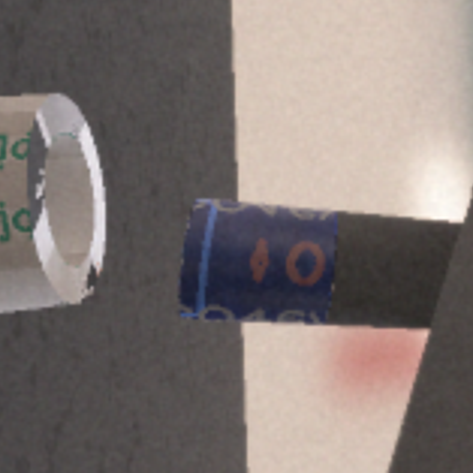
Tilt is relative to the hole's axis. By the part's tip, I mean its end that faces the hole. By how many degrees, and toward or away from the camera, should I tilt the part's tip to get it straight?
3 degrees, away from the camera.

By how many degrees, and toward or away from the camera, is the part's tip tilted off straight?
3 degrees, toward the camera.

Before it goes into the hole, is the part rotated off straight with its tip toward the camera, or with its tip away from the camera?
It's rotated with its tip toward the camera.

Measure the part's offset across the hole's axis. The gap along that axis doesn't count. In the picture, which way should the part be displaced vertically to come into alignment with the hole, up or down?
Up

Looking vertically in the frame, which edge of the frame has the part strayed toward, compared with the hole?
The bottom edge

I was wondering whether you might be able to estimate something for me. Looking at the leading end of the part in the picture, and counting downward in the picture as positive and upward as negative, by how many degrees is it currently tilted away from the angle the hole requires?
-11°
